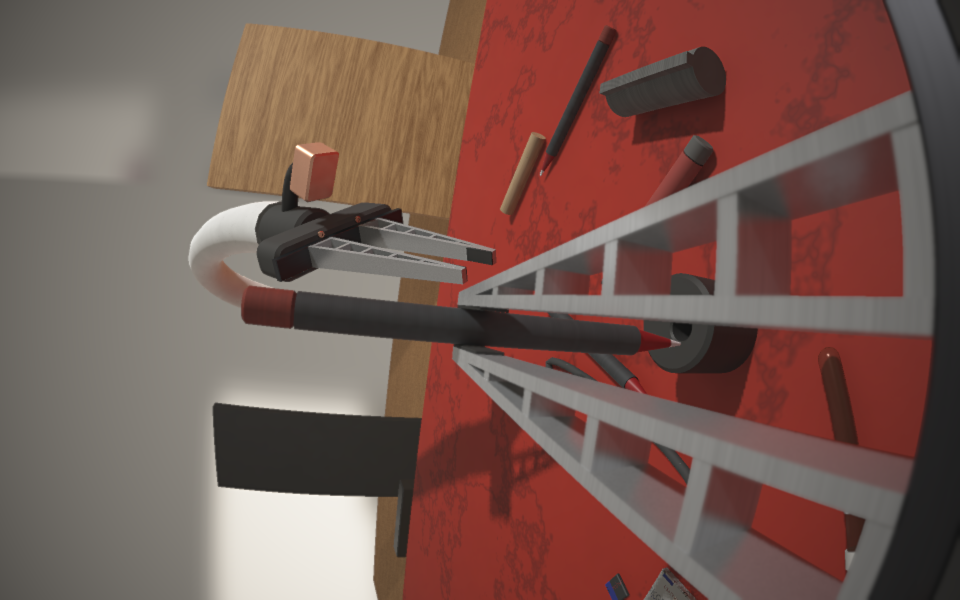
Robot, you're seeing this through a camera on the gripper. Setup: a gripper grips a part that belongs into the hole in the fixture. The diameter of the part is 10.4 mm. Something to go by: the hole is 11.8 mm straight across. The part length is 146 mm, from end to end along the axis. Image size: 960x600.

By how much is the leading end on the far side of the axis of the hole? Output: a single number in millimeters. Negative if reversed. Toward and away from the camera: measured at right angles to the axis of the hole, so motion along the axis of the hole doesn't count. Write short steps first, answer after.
Leading end at (679, 343), hole at (680, 327)
Gap along the axis ≈ 16.7 mm
Pushed straight in, it lands at (706, 345)
Its miss has a component of 27.8 px towards the camera
Scale that way ≈ 1.76 px/mm
Offset = 27.8 / 1.76 = 15.8 mm
=> -15.8
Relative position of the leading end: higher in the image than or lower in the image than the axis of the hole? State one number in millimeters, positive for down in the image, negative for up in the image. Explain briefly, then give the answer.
Leading end at (679, 343), hole at (680, 327)
Gap along the axis ≈ 16.7 mm
Pushed straight in, it lands at (706, 345)
Its miss has a component of 16.0 px down in the image
Scale that way ≈ 2.43 px/mm
Offset = 16.0 / 2.43 = 6.6 mm
=> +6.6
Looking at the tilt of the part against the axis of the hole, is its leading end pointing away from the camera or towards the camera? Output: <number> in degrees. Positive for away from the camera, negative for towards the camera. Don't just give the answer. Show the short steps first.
Leading end at (679, 343)
50 mm back along its center line: (568, 335)
If it were straight, that would be at (571, 335)
The difference has a component of 3.0 px away from the camera
At about 1.71 px/mm, that's 3.0 / 1.71 = 1.8 mm
Its rear end leans asin(1.8 / 50) = 2° that way, so its leading end points towards the camera
=> -2
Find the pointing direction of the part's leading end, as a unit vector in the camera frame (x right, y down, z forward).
[0.94, 0.10, 0.32]
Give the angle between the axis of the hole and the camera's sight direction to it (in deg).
43
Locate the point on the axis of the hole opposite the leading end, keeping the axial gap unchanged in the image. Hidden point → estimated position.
(653, 324)
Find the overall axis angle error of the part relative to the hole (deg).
2
